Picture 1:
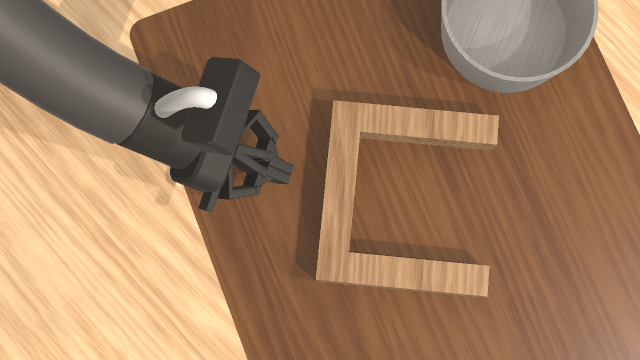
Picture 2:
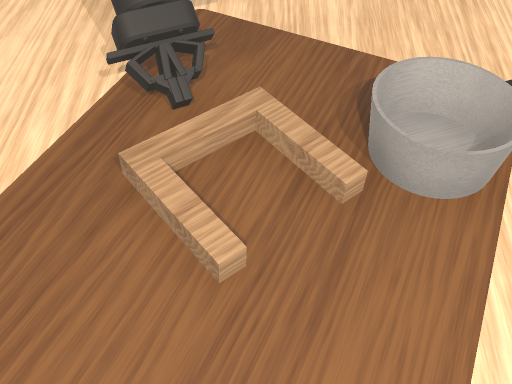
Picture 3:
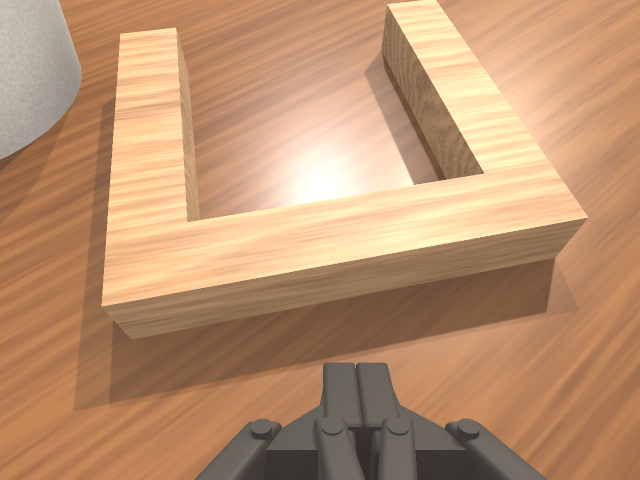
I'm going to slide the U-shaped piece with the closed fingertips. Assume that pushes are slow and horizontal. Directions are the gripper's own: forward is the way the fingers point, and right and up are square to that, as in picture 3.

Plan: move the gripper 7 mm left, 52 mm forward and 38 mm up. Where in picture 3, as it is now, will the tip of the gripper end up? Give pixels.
(326, 213)

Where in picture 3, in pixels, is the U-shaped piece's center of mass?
(322, 160)

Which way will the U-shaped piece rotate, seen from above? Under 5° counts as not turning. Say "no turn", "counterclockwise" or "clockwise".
no turn
